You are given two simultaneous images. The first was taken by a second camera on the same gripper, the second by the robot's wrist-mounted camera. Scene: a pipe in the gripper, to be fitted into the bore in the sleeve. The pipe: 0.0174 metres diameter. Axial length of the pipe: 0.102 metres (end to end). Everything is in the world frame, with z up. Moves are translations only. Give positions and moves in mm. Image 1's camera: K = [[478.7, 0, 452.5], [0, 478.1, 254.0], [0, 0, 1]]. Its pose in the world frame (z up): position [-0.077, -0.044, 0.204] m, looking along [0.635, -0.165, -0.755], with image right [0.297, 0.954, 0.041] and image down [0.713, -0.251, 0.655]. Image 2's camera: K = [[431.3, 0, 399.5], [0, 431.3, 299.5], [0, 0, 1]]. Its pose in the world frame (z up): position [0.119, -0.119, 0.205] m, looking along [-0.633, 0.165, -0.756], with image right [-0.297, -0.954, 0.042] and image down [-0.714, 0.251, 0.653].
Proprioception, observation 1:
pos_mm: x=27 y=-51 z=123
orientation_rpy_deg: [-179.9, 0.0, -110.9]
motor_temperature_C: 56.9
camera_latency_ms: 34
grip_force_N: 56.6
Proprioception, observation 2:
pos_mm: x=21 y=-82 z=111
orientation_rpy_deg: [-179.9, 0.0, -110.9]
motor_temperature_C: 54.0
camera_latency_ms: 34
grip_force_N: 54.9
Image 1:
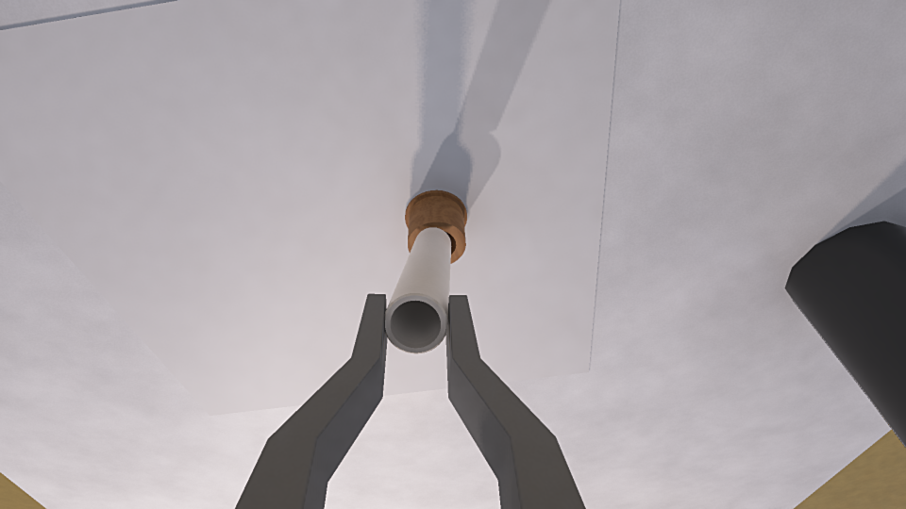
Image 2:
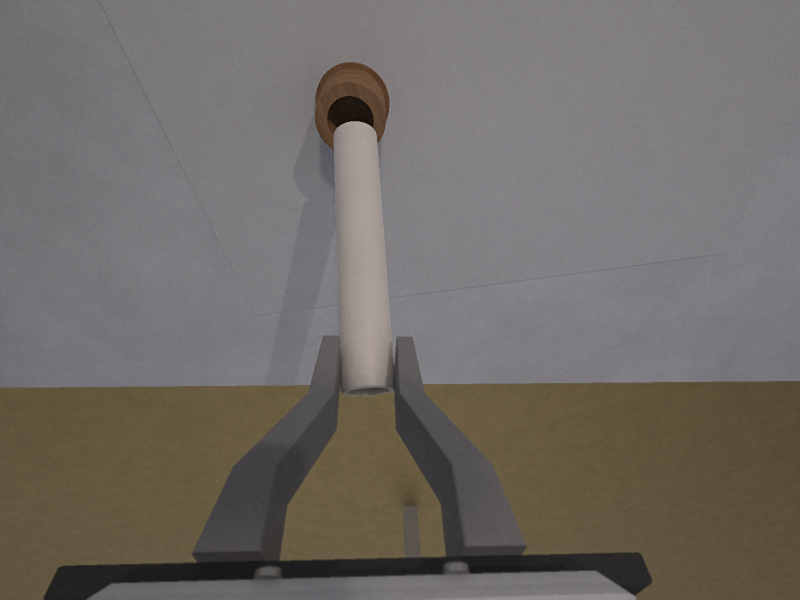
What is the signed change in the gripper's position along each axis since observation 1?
x=-6 y=-31 z=-12

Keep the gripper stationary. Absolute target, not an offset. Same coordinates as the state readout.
x=21 y=-82 z=111

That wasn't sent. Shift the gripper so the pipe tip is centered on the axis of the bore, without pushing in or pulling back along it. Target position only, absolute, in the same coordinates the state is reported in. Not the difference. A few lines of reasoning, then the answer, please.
Now at x=21 y=-82 z=111
Move by x=5 y=0 z=0
x: 21 + 5 = 26
y: -82 + 0 = -82
z: 111 + 0 = 111
Final answer: x=26 y=-82 z=111

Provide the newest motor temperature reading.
54.0 C
